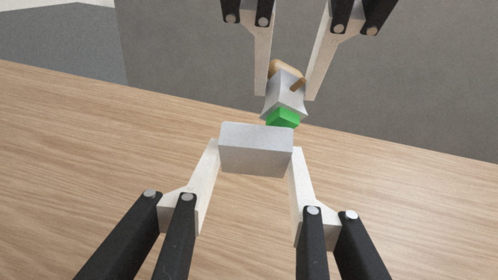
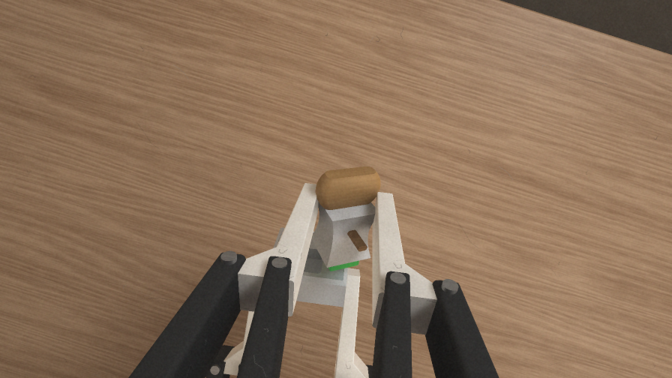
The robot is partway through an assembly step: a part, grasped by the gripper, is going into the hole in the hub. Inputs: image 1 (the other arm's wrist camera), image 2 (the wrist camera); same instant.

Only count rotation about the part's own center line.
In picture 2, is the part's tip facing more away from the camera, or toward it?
away

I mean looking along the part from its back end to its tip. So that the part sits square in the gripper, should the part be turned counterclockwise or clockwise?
clockwise

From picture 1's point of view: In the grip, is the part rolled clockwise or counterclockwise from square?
clockwise
